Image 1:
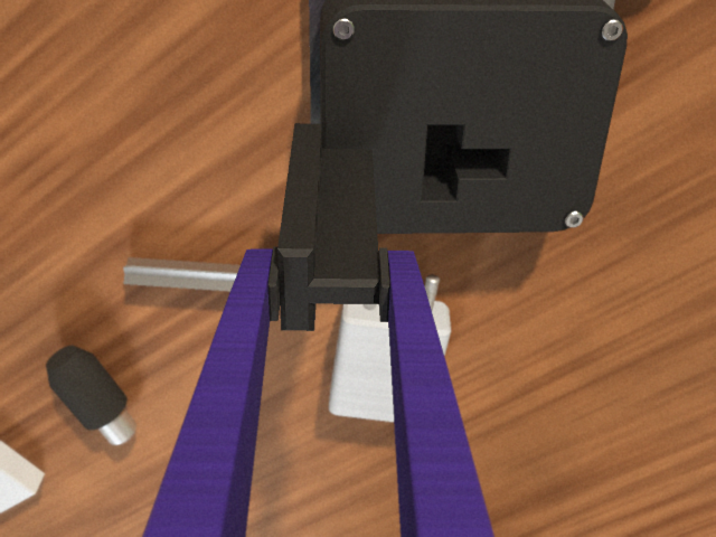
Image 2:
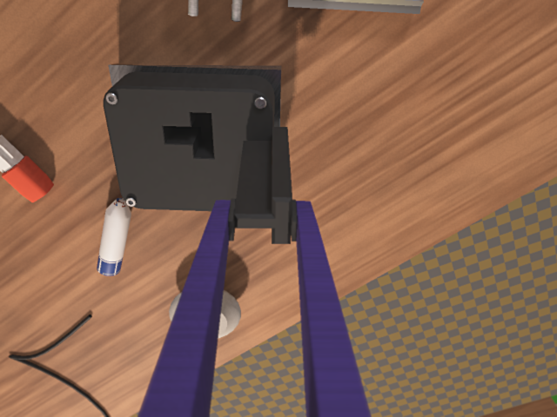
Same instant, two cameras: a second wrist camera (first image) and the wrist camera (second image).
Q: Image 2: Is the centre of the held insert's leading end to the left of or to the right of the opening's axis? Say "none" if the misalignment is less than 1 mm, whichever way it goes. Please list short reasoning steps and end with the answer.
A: Tip at (265, 145), opening at (188, 135)
Gap along the axis ≈ 1.7 mm
Pushed straight in, it lands at (265, 144)
Its miss has a component of 76.4 px to the right
Scale that way ≈ 2.14 px/mm
Offset = 76.4 / 2.14 = 35.7 mm
Answer: Right
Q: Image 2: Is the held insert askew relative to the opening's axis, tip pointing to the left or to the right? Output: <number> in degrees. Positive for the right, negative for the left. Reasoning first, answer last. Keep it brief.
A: Tip at (265, 145)
50 mm back along its center line: (263, 202)
If it were straight, that would be at (258, 201)
The difference has a component of 5.7 px to the right
At about 2.62 px/mm, that's 5.7 / 2.62 = 2.2 mm
Its tail end leans asin(2.2 / 50) = 3° that way, so its tip points to the left
Answer: -3
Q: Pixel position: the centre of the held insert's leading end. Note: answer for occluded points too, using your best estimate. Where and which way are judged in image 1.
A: (333, 157)
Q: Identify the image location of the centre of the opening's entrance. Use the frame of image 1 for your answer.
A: (466, 164)
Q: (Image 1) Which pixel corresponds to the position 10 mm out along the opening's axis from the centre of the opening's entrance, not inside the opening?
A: (472, 181)
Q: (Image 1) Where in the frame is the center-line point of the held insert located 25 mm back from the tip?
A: (332, 202)
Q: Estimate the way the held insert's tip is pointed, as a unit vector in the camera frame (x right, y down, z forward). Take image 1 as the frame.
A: [-0.01, -0.55, 0.83]
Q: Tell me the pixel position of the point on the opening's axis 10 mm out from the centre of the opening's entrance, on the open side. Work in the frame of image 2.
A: (183, 144)
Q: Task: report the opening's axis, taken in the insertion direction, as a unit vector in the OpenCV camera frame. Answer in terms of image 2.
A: [0.03, -0.54, 0.84]
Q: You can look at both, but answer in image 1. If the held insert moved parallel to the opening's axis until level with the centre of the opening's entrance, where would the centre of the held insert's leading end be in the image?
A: (333, 154)
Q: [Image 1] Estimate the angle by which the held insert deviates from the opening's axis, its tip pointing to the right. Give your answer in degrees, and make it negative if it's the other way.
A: 2
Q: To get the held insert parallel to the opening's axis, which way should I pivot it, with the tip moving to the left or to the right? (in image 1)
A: Left
